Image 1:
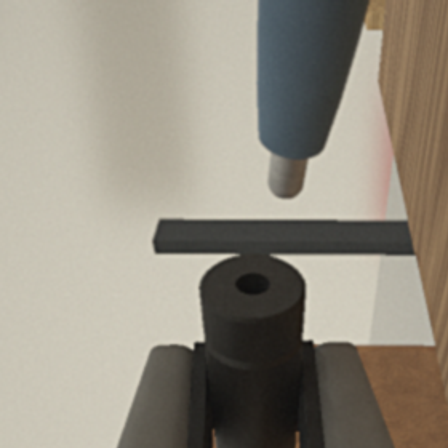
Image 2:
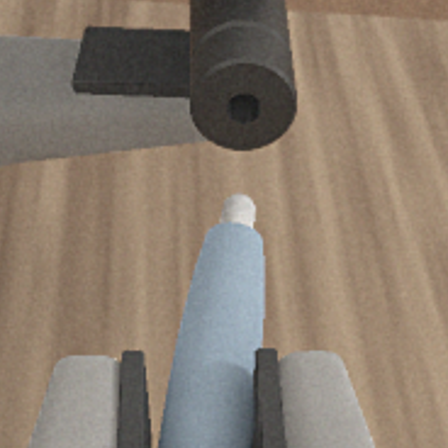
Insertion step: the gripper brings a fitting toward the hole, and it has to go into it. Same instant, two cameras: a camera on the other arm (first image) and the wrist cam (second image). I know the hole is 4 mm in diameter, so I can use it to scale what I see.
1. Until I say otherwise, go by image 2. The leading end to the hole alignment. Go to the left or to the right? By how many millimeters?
right, 1.0 mm
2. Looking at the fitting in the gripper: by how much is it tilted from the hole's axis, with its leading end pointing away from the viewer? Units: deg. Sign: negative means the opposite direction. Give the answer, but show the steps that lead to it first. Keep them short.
If it were straight, the fitting would be seen about 41° from end-on
It's seen about 47° from end-on
Its back end leans 47 - 41 = 6° away from the viewer, so its leading end points toward the viewer
=> -6
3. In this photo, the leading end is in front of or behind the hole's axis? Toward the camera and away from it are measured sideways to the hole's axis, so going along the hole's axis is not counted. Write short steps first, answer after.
Image 2: leading end at (239, 203), hole at (243, 108)
Image 1: leading end at (284, 189), hole at (252, 283)
Let g be the gap along the axis, d the offset away from image 2's camera, and s the offset to the right in image 2
s ≈ -1.0 mm
In image 2 it looks 9.6 mm out along the axis: 0.58 g + 0.81 d + 0.01 s = 9.6
In image 1 it looks 8.9 mm out along the axis: 0.78 g + 0.04 d + 0.62 s = 8.9
Solving: g = 12.0 mm, d = 3.2 mm
=> behind
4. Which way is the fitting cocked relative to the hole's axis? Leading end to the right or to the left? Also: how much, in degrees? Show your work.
Leading end at (239, 203)
20 mm back along its center line: (217, 357)
If it were straight, that would be at (247, 346)
The difference has a component of 30.4 px to the left
At about 10.52 px/mm, that's 30.4 / 10.52 = 2.9 mm
Its back end leans asin(2.9 / 20) = 8° that way, so its leading end points to the right
=> right, 8 degrees
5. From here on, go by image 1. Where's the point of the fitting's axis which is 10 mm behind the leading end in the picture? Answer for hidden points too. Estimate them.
(299, 89)
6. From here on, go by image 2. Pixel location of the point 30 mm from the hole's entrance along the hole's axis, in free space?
(256, 306)
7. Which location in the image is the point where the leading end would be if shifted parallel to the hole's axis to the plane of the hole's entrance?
(236, 132)
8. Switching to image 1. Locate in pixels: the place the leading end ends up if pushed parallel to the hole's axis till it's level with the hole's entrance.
(281, 288)
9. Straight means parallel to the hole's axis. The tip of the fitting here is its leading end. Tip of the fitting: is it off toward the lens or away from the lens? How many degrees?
Away from the lens, 8°
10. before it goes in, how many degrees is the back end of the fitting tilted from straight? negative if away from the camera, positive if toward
+8°
